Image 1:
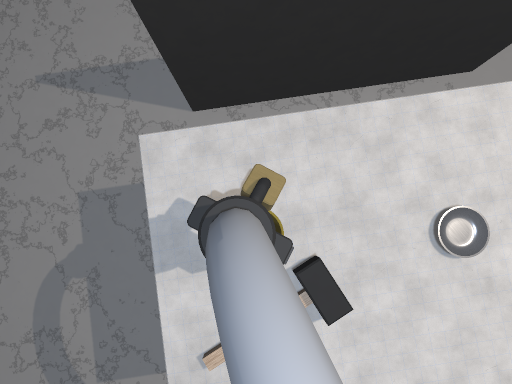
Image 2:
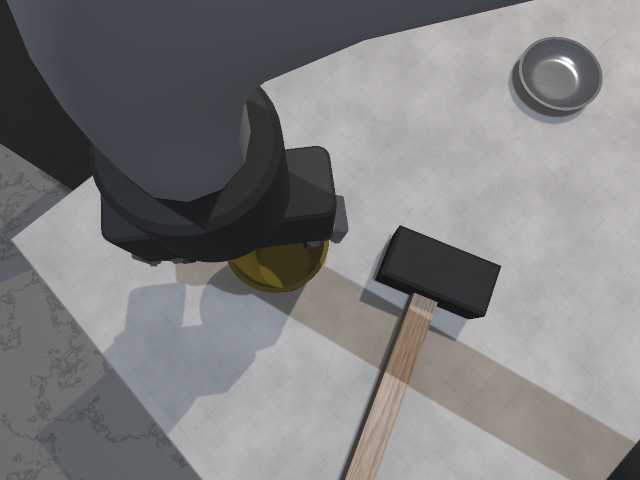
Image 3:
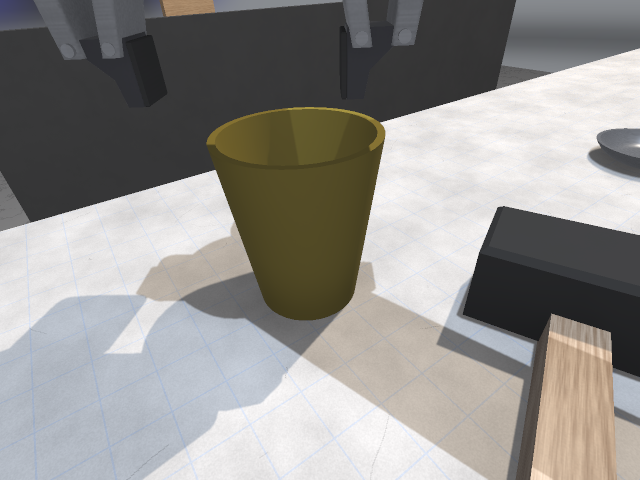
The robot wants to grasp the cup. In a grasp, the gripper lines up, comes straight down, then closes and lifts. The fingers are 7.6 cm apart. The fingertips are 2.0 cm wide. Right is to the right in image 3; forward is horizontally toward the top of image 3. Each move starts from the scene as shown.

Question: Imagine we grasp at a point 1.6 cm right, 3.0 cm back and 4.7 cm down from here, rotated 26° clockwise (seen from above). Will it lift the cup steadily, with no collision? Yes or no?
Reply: No

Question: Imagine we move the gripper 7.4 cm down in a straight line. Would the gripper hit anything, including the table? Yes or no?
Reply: Yes

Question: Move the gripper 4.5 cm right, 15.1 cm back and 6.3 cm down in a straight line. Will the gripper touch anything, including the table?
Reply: No
